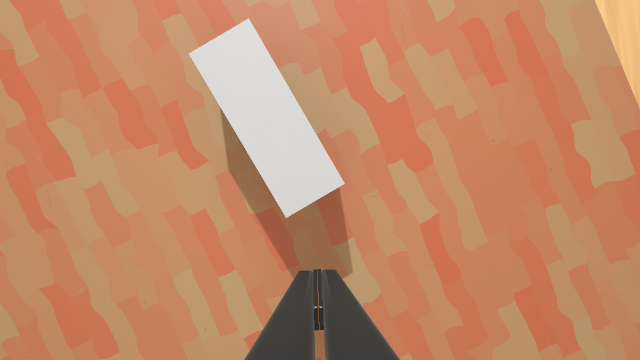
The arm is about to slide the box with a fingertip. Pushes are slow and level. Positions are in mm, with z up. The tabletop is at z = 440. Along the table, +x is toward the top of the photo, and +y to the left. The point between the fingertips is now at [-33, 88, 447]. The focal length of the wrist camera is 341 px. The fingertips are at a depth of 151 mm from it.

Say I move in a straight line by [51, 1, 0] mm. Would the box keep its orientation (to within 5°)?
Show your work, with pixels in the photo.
The push goes from [317, 278] to [316, 163].
In the photo, it goes mostly up.
The center of mass is at [273, 125].
The push's line passes right of the center of mass.
Pushing up, right of the center of mass, turns it counterclockwise.
Answer: No.
